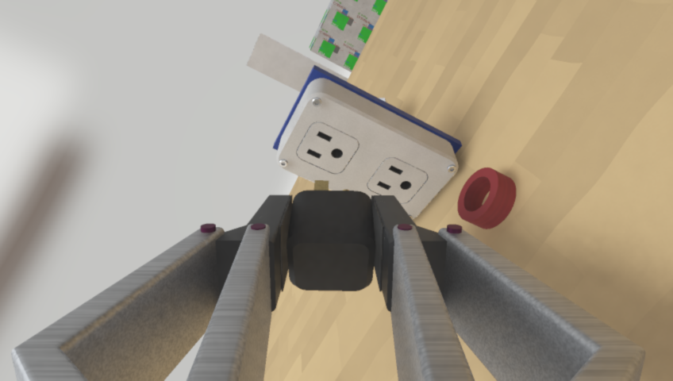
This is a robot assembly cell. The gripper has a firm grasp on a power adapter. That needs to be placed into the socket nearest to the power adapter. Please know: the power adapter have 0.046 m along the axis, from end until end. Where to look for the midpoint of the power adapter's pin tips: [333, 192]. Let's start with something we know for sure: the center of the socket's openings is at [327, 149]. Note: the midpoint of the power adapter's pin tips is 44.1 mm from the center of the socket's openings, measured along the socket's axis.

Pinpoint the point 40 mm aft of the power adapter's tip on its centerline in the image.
[331, 256]
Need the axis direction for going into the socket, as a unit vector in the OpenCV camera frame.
[0.03, -0.62, 0.79]
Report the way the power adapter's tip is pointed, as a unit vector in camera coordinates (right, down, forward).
[0.01, -0.61, 0.79]
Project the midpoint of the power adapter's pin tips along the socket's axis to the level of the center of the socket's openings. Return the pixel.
[336, 142]
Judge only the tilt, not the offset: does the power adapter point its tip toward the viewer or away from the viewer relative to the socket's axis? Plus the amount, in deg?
Away, 1 deg
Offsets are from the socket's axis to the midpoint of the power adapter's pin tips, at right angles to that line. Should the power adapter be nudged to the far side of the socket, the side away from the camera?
Yes
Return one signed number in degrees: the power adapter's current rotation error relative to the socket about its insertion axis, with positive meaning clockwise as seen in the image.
-27
